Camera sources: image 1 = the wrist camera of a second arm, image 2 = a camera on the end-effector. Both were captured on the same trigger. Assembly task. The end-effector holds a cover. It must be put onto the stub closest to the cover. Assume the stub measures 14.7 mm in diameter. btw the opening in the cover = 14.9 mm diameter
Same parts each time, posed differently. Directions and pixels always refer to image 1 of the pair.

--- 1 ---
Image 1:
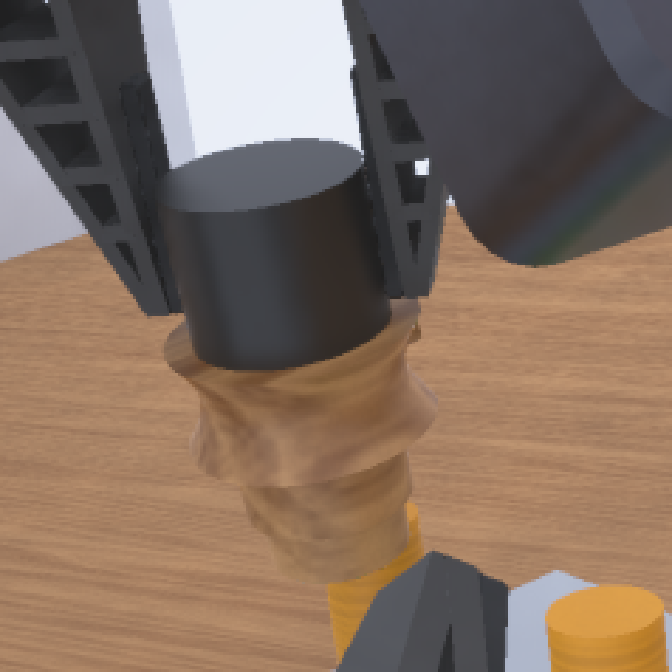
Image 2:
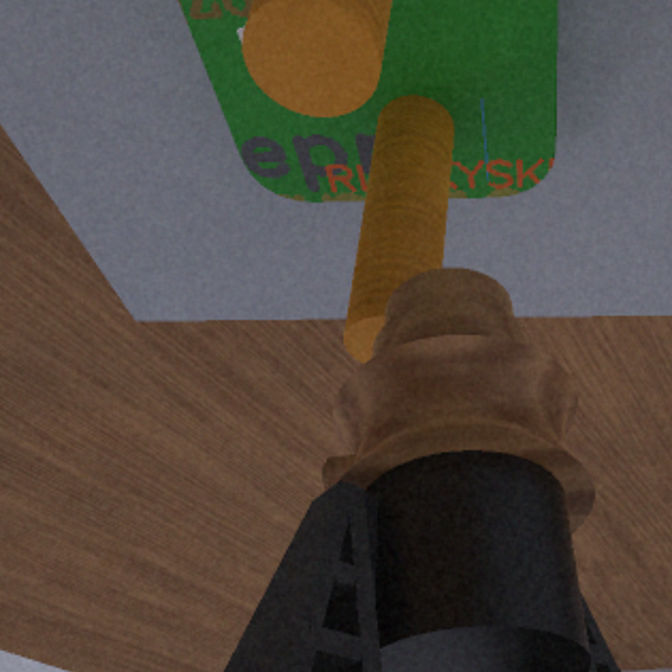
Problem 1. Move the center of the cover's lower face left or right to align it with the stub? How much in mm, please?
right, 4.0 mm
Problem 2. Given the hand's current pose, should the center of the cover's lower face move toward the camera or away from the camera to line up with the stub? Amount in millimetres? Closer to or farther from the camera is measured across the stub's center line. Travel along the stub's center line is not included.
away, 14.0 mm
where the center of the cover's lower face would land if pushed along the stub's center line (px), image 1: [343, 558]
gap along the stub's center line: 1.7 mm

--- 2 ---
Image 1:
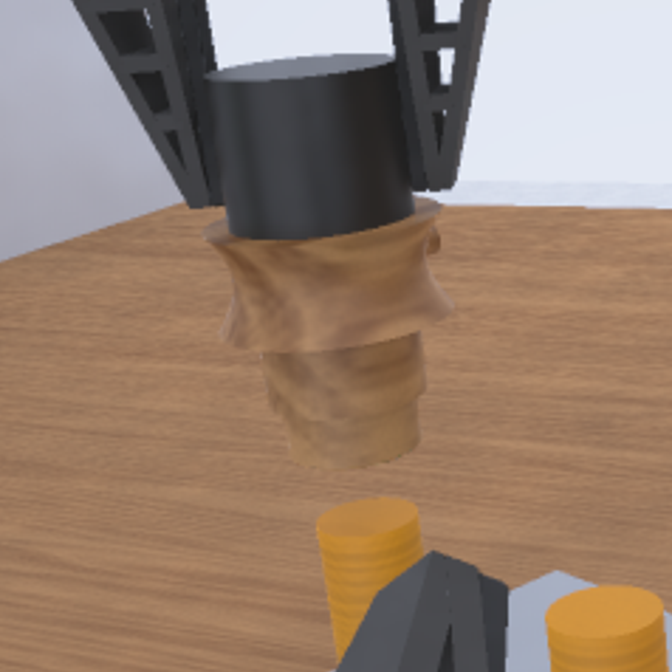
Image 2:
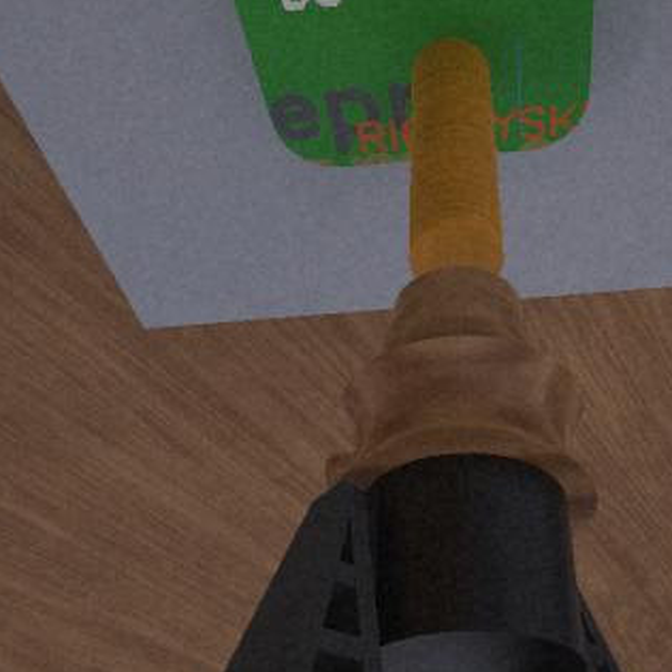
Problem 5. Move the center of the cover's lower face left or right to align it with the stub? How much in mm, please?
0.0 mm
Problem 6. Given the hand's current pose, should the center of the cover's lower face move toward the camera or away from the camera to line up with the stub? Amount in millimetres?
0.0 mm
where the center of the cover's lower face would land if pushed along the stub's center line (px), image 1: [367, 516]
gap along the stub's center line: 10.8 mm

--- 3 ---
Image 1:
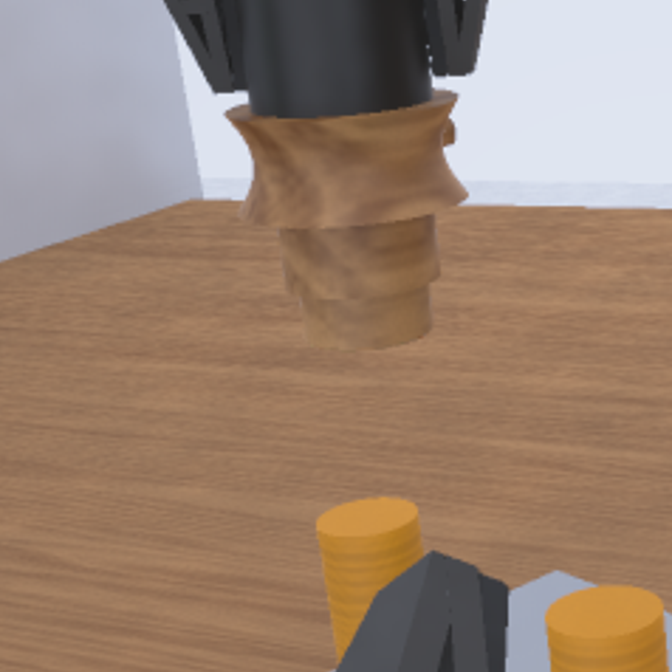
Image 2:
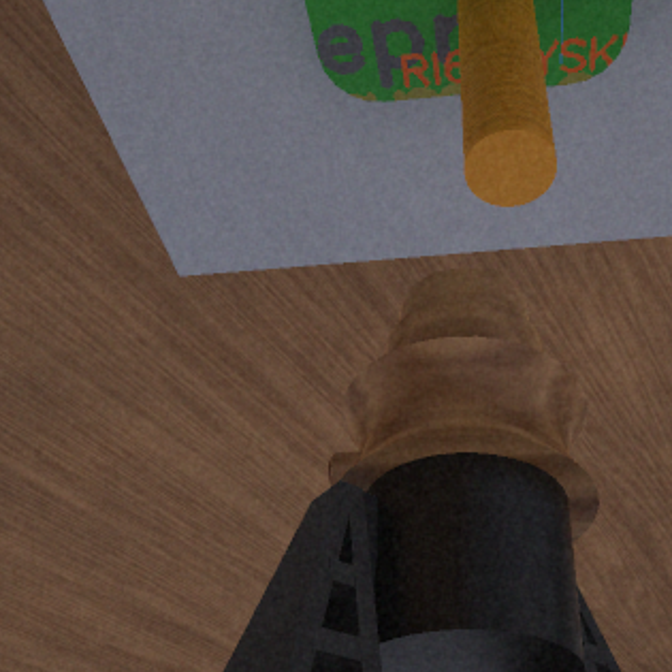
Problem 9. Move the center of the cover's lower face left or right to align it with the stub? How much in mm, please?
left, 4.2 mm
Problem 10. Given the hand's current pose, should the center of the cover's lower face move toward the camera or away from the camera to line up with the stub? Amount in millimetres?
toward, 9.5 mm
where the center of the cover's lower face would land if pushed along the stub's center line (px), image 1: [392, 489]
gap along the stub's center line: 24.7 mm

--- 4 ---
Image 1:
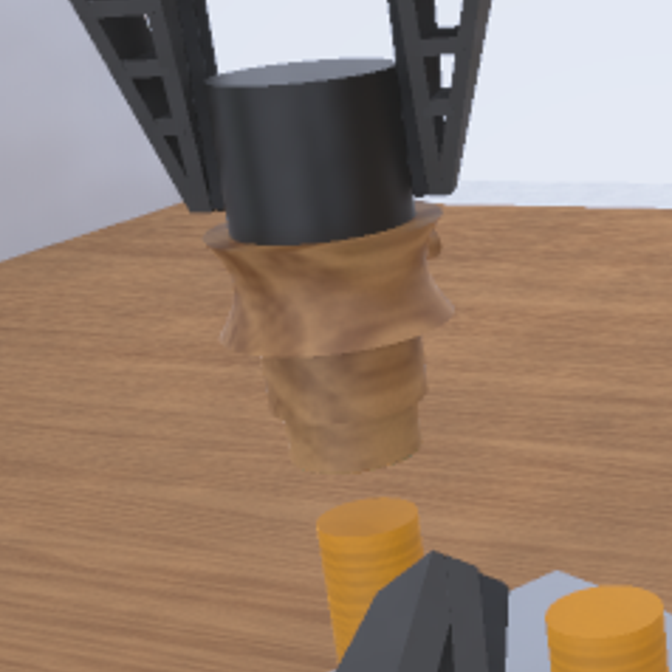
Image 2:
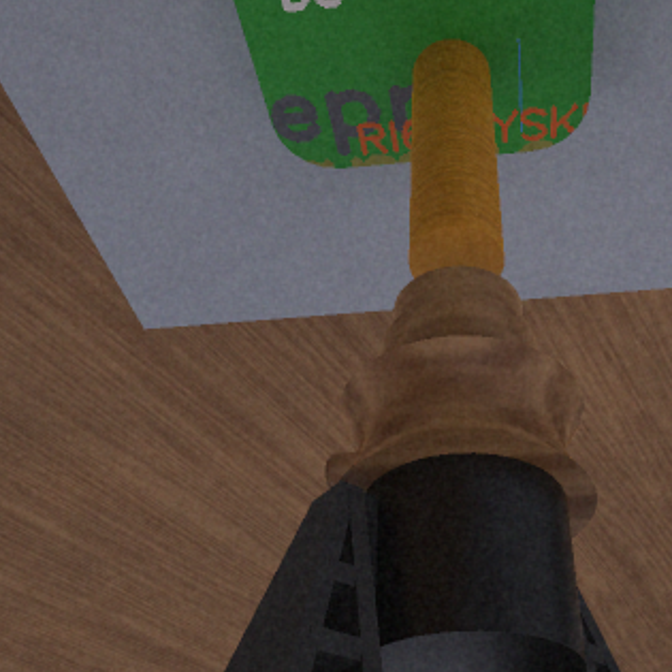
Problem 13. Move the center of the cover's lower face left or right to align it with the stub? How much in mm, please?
0.0 mm
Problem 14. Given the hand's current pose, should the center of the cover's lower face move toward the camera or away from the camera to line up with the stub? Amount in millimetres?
0.0 mm
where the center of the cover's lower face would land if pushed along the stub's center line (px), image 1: [367, 516]
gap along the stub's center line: 10.2 mm

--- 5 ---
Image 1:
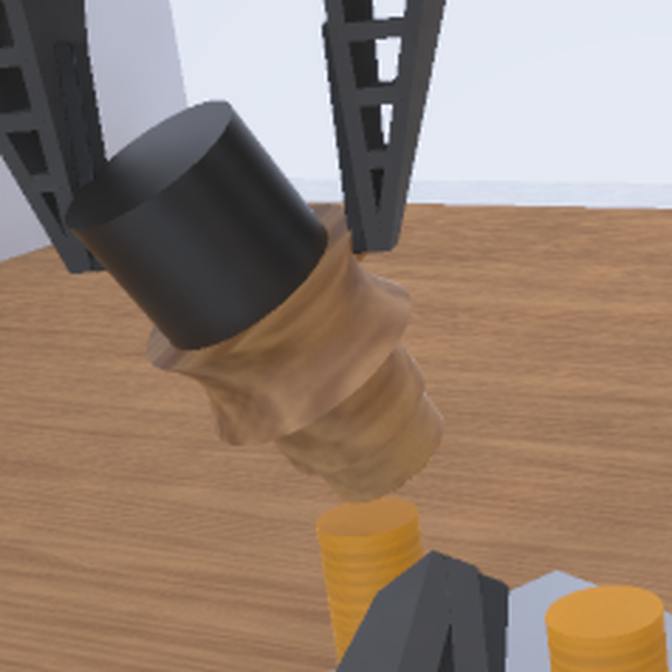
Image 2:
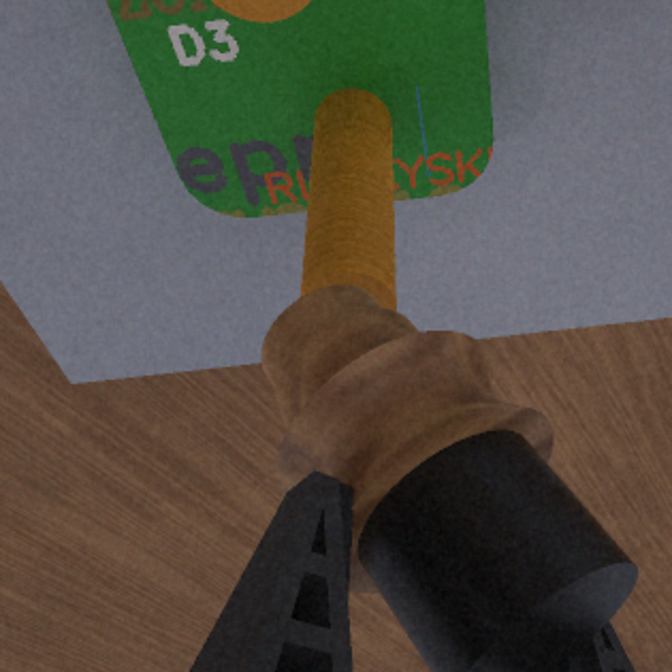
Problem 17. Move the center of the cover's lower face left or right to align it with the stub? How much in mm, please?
left, 4.4 mm
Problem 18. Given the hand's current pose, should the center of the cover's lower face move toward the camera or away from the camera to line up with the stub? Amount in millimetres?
away, 1.3 mm
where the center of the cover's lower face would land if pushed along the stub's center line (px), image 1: [398, 515]
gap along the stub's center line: 9.2 mm
